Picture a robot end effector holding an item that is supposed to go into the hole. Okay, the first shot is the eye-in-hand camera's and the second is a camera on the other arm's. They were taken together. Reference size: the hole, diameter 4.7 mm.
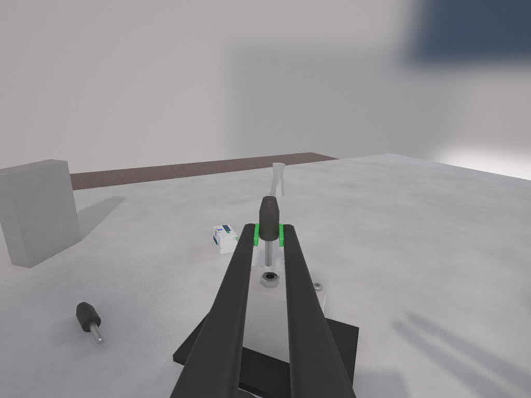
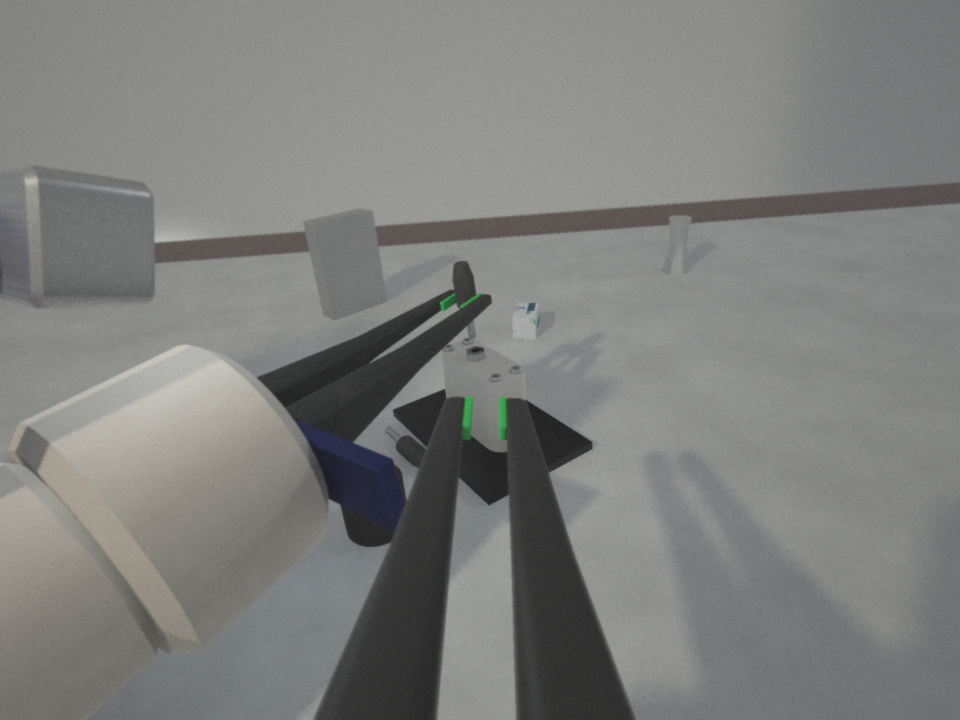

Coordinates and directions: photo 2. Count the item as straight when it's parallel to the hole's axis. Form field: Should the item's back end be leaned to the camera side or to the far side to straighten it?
The back end should be leaned 2° to the far side.
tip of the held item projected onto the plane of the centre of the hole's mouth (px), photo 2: [473, 349]
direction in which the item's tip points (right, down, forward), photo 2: [0.14, 0.87, 0.48]
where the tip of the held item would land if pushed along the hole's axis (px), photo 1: [267, 276]
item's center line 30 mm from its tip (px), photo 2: [463, 281]
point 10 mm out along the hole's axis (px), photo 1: [271, 260]
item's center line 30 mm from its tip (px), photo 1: [269, 215]

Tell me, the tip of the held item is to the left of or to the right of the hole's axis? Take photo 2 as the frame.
left
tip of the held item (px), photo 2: [472, 337]
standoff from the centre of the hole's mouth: 6.9 mm
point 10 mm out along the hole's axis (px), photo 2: [473, 332]
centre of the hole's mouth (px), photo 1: [270, 276]
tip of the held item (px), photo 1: [268, 265]

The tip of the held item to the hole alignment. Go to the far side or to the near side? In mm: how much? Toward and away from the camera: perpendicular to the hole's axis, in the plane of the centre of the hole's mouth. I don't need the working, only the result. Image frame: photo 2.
near side, 0.9 mm

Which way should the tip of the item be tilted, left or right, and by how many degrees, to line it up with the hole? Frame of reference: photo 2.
Left, 4 degrees

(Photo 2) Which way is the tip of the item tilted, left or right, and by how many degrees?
Right, 4 degrees
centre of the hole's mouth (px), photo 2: [475, 350]
